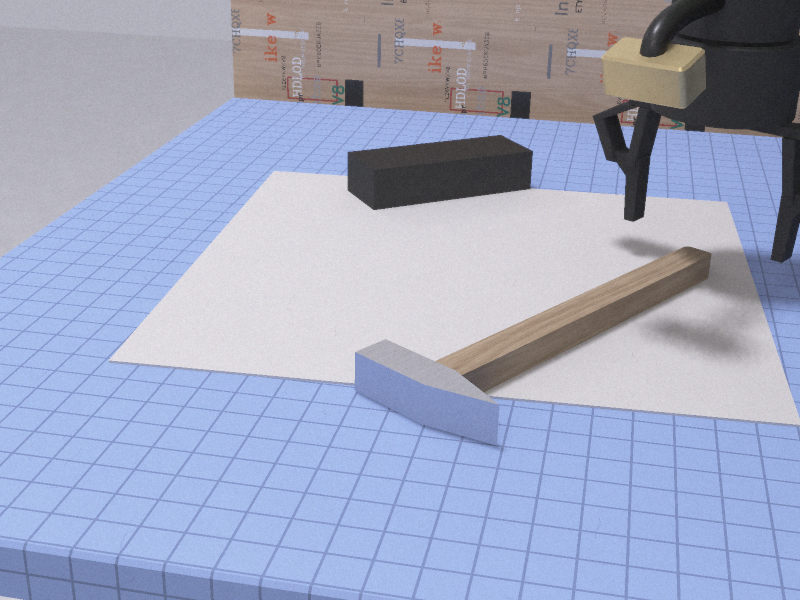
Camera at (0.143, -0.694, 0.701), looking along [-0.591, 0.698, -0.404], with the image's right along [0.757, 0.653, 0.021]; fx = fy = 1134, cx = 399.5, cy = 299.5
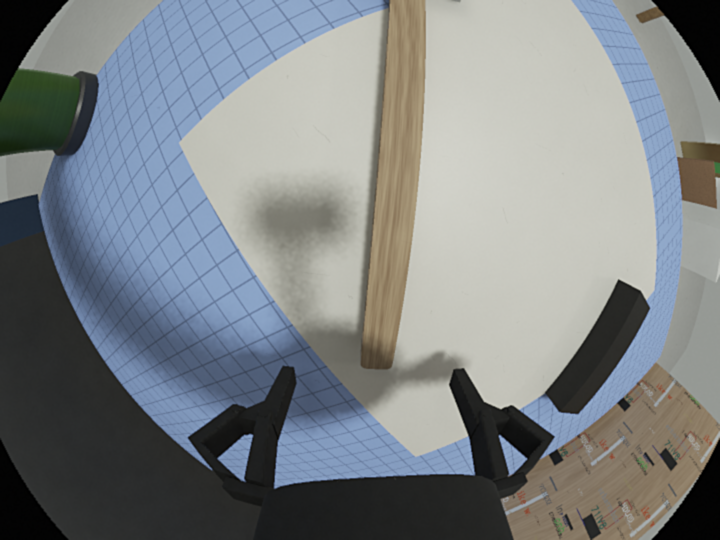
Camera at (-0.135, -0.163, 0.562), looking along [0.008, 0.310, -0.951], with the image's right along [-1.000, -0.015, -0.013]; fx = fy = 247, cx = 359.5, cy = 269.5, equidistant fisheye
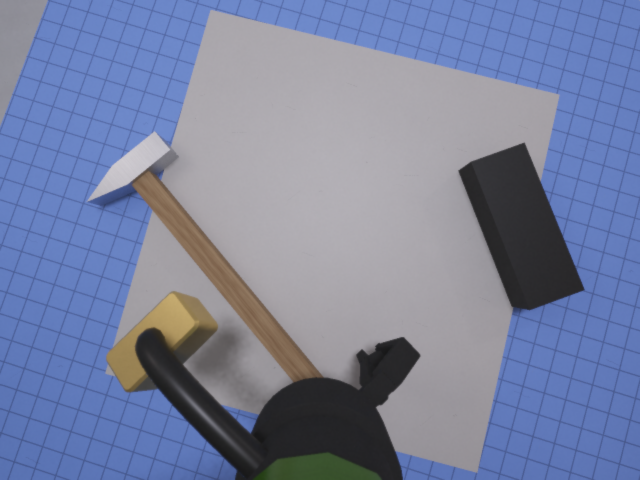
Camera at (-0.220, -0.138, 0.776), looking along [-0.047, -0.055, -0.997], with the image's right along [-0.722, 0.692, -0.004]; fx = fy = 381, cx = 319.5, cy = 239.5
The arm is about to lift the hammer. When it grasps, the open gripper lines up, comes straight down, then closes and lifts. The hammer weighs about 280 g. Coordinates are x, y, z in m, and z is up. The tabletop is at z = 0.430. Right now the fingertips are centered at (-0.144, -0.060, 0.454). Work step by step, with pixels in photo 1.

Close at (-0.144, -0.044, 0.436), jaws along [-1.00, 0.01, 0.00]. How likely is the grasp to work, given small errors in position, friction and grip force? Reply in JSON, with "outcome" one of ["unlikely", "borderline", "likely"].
Open fingertips: (647, 238) and (780, 276)
Their height above the table: 0.006 m
Way in: clear.
Between the pads: nothing. They close 0.010 m to the side of it.
Answer: {"outcome": "unlikely"}
